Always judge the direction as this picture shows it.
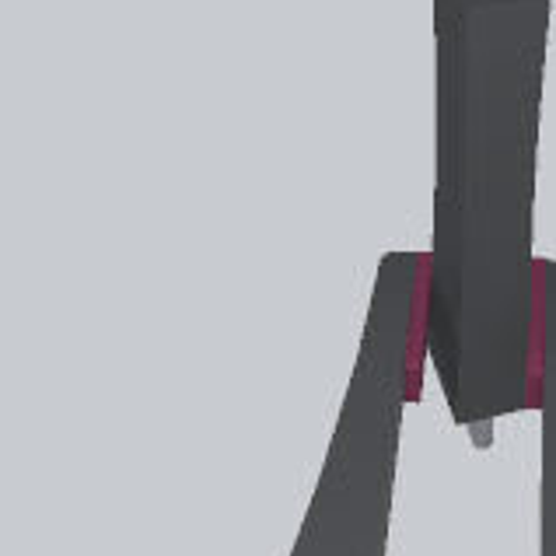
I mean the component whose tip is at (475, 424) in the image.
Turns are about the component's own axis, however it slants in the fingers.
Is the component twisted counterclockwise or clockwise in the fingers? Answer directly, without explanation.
Counterclockwise
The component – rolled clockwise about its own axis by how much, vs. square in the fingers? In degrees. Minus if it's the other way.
-20
